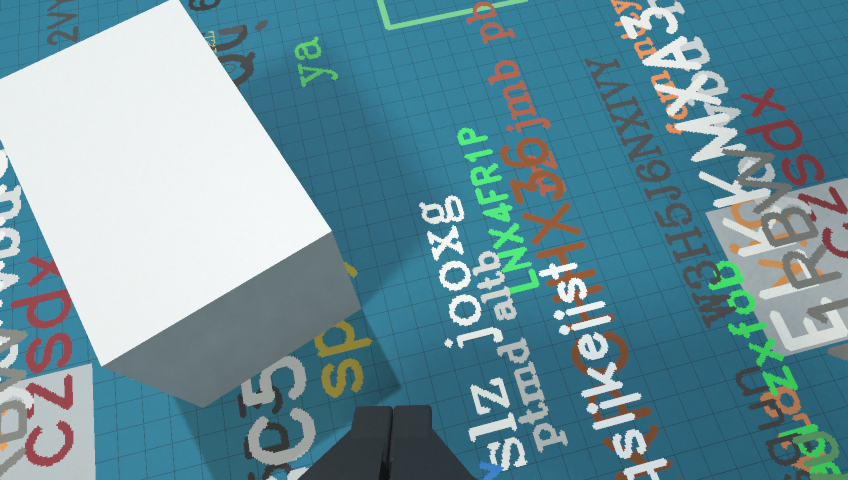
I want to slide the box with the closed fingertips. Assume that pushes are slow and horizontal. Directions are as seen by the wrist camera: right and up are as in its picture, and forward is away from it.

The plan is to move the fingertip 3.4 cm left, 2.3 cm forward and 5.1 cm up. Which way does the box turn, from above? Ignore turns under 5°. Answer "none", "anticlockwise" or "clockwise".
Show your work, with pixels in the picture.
The push goes from (393, 418) to (280, 220).
In the picture, it goes mostly up.
The center of mass is at (190, 210). Projected to the push's height, it's at (158, 172).
The push's line passes right of the center of mass.
Pushing up, right of the center of mass, turns it counterclockwise.
Answer: anticlockwise

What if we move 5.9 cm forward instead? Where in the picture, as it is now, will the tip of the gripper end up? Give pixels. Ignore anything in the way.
(402, 368)

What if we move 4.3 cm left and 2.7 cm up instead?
(221, 312)
